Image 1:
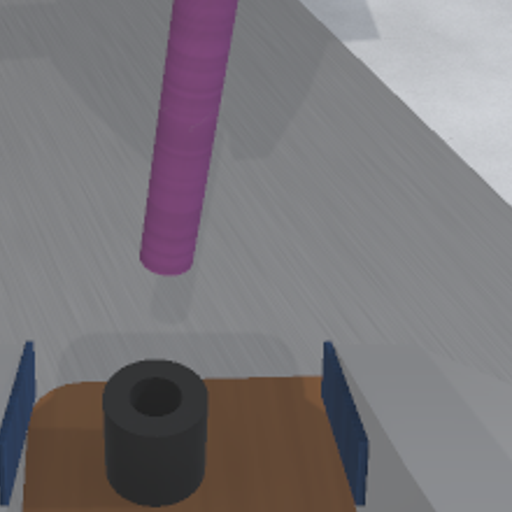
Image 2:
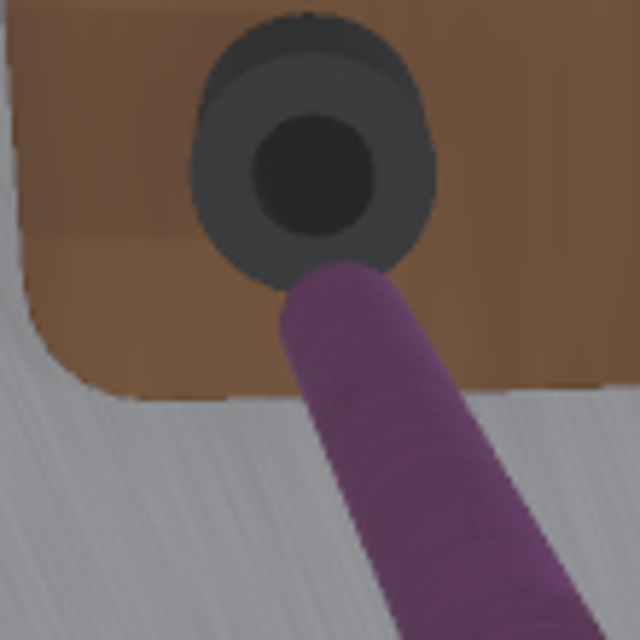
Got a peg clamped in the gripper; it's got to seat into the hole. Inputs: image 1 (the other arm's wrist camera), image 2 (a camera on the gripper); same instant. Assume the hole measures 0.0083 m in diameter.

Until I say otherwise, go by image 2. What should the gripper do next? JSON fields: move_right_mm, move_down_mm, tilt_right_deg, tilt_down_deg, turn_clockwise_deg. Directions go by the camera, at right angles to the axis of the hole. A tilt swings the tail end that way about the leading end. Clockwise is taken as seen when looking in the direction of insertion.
{"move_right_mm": -1.3, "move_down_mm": -2.1, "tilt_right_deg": -6, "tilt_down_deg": 0, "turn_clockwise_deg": 0}
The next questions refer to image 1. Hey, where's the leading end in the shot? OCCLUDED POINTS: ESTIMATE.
(166, 258)
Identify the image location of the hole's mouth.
(155, 396)
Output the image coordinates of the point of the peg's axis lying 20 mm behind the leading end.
(185, 135)
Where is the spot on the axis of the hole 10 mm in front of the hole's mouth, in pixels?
(155, 350)
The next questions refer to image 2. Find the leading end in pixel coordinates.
(343, 325)
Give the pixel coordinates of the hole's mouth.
(313, 176)
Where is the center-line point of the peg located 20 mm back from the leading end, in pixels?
(397, 432)
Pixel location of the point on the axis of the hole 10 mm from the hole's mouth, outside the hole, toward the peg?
(315, 210)
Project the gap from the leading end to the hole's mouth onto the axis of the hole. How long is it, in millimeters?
29.5 mm
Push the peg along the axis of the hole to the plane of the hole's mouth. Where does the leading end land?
(334, 206)
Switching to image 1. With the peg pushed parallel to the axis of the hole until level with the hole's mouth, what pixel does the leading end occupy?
(164, 406)
